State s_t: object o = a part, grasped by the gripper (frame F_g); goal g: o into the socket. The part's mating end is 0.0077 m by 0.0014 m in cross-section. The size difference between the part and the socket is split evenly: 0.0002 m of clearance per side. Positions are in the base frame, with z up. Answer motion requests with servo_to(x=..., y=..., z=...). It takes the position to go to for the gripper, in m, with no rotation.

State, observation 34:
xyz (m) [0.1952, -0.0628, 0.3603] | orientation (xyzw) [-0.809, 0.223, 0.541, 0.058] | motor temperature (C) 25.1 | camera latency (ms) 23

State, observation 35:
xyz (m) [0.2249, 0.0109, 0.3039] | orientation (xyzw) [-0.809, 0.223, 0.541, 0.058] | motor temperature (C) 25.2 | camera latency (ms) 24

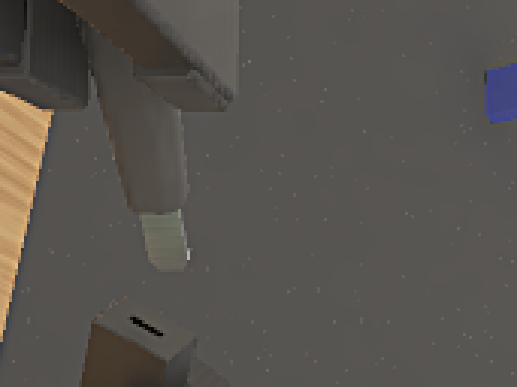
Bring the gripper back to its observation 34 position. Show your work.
Now at [0.2249, 0.0109, 0.3039]
Move by [-0.0297, -0.0737, 0.0564]
x: 0.2249 - 0.0297 = 0.1952
y: 0.0109 - 0.0737 = -0.0628
z: 0.3039 + 0.0564 = 0.3603
Answer: servo_to(x=0.1952, y=-0.0628, z=0.3603)
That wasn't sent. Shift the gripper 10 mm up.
servo_to(x=0.2249, y=0.0109, z=0.3139)
